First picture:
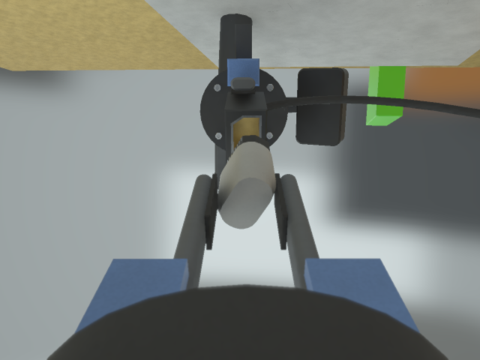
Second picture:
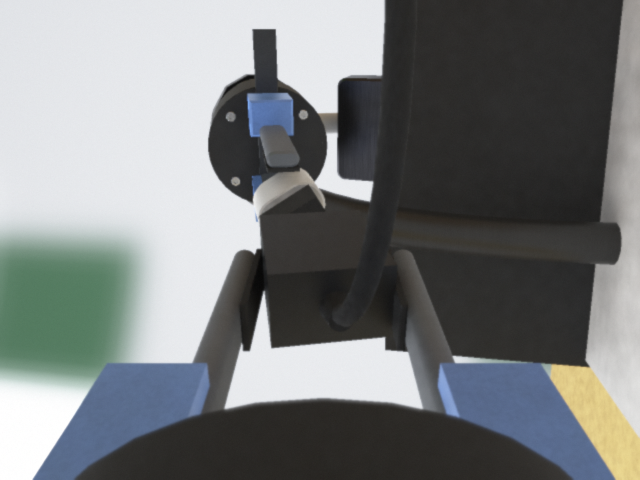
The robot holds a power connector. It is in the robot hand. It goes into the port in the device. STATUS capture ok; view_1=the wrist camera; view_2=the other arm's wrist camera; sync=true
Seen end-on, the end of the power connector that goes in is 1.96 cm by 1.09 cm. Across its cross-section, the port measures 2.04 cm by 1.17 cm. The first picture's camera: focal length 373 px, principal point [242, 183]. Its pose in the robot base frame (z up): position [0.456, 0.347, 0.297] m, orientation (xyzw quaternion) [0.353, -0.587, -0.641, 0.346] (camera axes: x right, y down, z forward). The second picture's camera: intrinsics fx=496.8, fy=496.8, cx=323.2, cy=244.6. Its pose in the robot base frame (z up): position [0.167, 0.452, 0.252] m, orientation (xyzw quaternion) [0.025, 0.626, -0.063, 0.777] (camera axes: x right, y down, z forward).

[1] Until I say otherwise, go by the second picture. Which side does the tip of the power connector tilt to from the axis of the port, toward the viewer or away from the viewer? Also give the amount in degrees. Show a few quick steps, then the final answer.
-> Tip at [299, 226]
30 mm back along its center line: [285, 197]
If it were straight, that would be at [289, 197]
The difference has a component of 1.3 px toward the viewer
At about 2.55 px/mm, that's 1.3 / 2.55 = 0.5 mm
Its rear end leans asin(0.5 / 30) = 1° that way, so its tip points away from the viewer
So: 1 degree away
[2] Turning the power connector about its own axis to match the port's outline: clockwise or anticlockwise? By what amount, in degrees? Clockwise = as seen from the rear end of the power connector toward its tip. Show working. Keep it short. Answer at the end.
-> Across its tip, its midline runs from [273, 242] to [325, 210]
Matched to the port, that would run from [268, 228] to [329, 224]
So it's rolled about 30° clockwise
So: 30 degrees anticlockwise
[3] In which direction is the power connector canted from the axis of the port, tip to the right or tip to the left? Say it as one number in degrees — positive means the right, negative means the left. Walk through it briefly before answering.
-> Tip at [299, 226]
30 mm back along its center line: [285, 197]
If it were straight, that would be at [289, 197]
The difference has a component of 3.8 px to the left
At about 2.67 px/mm, that's 3.8 / 2.67 = 1.4 mm
Its rear end leans asin(1.4 / 30) = 3° that way, so its tip points to the right
So: 3
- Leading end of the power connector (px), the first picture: [245, 154]
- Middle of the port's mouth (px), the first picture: [246, 139]
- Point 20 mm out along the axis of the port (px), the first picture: [246, 155]
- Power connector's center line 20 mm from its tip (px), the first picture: [245, 176]
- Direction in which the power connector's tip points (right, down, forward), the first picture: [0.00, -0.47, 0.88]
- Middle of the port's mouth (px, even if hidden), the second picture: [312, 241]
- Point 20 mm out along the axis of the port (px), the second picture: [303, 218]
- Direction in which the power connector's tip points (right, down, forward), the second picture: [0.21, 0.39, -0.89]
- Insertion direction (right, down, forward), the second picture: [0.16, 0.39, -0.90]
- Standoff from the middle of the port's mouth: 13.4 mm
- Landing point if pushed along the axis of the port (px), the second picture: [304, 242]
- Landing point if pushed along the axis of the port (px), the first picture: [245, 144]
